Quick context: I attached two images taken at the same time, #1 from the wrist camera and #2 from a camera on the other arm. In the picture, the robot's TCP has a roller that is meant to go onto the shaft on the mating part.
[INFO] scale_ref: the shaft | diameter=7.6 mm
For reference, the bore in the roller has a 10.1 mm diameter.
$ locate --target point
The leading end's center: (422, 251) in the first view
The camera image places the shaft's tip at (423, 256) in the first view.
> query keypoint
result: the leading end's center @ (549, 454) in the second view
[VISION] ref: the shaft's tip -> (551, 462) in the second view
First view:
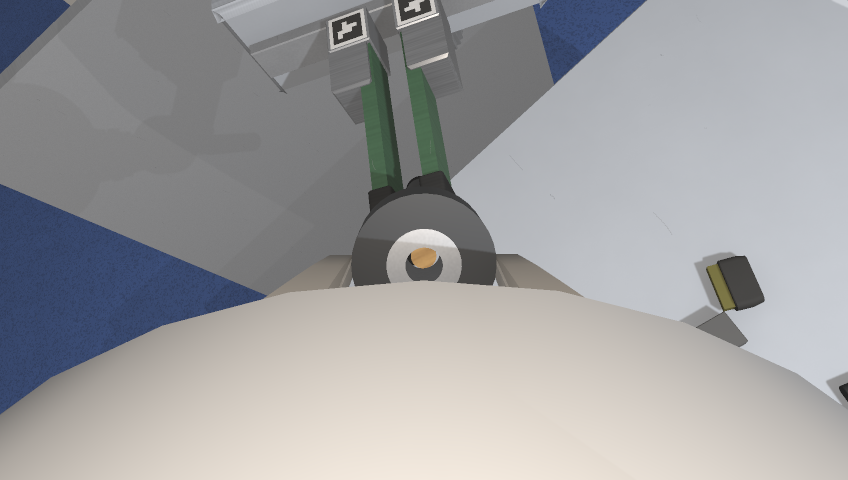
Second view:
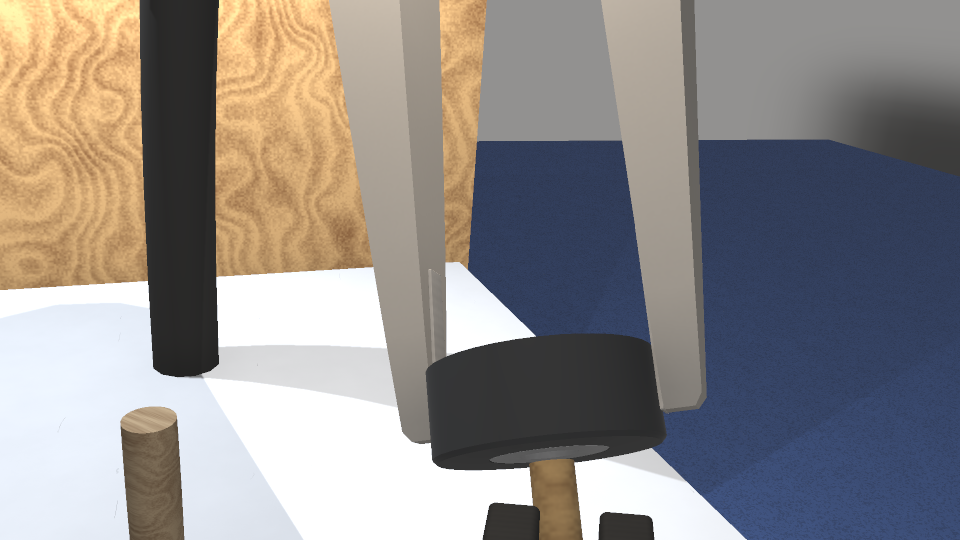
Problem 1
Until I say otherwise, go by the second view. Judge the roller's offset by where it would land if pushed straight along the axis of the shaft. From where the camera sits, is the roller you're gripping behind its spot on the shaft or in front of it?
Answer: In front
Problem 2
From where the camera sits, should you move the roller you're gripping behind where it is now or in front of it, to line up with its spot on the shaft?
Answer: Behind
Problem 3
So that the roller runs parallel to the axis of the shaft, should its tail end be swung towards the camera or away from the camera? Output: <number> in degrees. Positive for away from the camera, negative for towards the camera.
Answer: 0.6
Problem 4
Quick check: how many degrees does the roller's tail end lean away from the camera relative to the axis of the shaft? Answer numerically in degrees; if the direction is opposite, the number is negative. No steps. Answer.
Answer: -0.6
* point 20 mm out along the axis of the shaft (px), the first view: (424, 276)
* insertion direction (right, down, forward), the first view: [-0.01, -0.24, 0.97]
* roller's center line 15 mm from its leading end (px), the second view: (538, 366)
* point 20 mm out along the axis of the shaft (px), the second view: (539, 346)
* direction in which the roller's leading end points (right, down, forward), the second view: [0.09, 0.94, -0.32]
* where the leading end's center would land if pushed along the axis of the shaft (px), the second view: (550, 461)
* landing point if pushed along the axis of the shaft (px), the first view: (422, 250)
